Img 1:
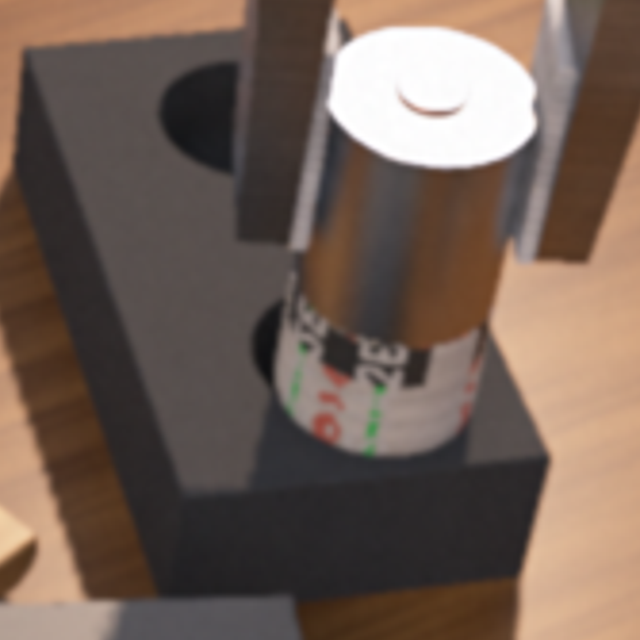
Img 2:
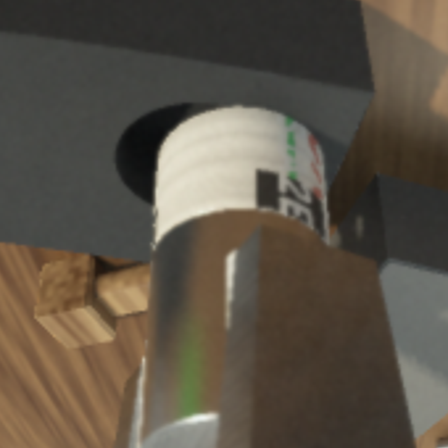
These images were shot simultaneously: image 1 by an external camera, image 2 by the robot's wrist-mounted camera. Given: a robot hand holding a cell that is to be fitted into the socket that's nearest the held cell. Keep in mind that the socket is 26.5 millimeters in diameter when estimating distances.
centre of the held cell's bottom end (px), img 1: (373, 386)
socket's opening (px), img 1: (349, 354)
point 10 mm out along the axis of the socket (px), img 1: (360, 299)
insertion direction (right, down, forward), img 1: [-0.03, 0.74, 0.68]
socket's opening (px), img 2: (198, 162)
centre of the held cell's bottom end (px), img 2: (240, 164)
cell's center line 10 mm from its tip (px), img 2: (240, 213)
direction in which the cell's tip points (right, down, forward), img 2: [0.00, -0.81, 0.58]
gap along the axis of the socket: 0.1 mm
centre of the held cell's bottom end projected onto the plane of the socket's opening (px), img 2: (240, 163)
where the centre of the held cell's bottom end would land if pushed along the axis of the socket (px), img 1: (373, 387)
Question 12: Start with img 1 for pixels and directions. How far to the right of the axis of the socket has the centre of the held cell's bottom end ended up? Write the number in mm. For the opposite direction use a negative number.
3.9
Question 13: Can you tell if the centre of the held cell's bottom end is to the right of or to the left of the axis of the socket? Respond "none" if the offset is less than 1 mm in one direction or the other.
right
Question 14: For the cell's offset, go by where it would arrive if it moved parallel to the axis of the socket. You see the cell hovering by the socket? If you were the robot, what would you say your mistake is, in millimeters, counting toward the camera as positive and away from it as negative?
+5.5 mm
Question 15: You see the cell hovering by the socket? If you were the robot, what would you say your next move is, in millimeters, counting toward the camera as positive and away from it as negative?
-5.5 mm
